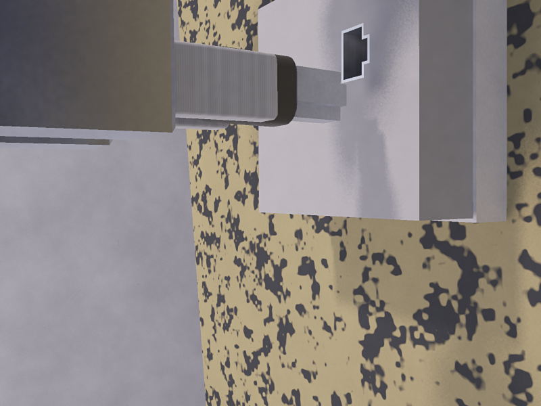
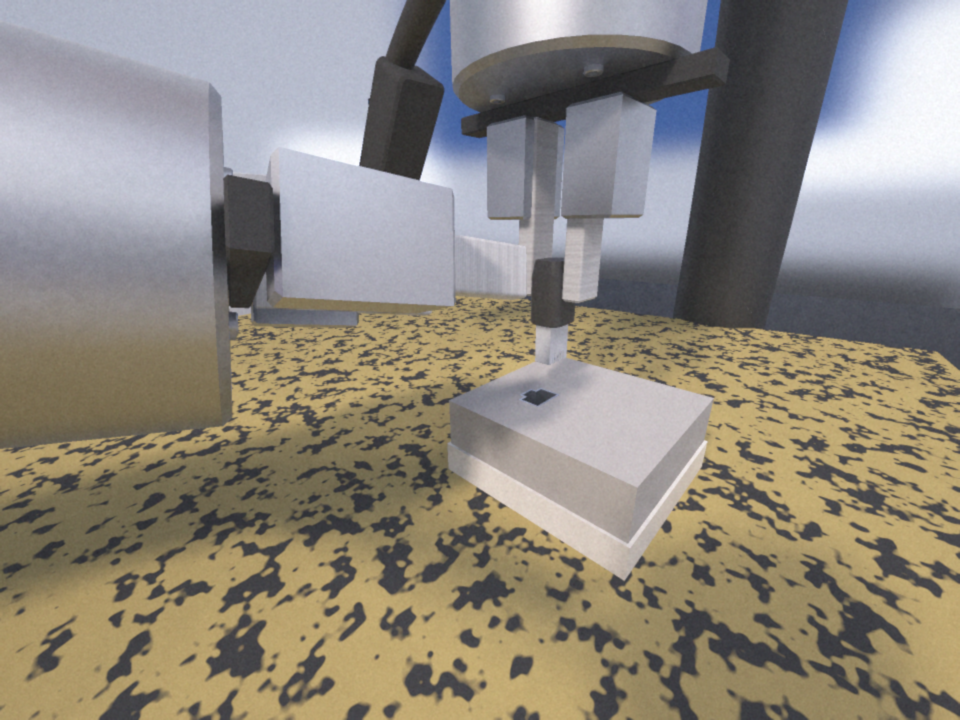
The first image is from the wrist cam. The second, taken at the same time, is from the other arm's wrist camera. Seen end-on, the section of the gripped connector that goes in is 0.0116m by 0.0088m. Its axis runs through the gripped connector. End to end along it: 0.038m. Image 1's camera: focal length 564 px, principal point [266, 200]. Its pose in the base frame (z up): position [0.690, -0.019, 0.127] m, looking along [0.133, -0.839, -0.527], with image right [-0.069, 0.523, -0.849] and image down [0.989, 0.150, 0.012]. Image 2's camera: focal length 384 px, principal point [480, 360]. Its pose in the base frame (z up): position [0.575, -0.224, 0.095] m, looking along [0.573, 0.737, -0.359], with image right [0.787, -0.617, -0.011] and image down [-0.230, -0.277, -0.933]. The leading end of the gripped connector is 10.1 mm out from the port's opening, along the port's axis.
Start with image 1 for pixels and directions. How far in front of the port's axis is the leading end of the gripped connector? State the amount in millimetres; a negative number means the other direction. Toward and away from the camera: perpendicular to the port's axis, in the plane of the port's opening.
7.6
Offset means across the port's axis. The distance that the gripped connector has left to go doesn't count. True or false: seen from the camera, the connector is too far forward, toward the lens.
True
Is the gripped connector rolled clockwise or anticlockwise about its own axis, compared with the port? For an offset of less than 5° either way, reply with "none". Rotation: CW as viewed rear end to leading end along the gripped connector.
none
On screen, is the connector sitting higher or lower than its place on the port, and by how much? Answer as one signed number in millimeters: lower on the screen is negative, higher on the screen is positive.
-11.4 mm
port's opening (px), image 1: [352, 53]
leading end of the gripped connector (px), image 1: [332, 98]
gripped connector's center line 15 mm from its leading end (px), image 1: [281, 92]
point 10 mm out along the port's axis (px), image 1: [321, 48]
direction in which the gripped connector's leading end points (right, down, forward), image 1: [0.84, -0.01, 0.54]
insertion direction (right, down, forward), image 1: [0.85, -0.01, 0.53]
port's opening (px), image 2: [539, 397]
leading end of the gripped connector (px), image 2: [550, 359]
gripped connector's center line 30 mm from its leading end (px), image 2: [554, 282]
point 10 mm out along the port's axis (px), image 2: [540, 372]
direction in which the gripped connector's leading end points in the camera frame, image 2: [0.03, 0.94, 0.35]
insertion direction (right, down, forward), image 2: [0.01, 0.93, 0.36]
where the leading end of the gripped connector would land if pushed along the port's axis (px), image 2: [549, 383]
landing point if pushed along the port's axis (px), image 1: [363, 101]
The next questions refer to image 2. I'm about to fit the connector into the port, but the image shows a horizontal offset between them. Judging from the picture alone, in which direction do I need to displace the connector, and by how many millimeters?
Left, 3.5 mm.
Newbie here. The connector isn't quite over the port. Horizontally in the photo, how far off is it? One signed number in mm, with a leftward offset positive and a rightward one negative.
-3.5 mm
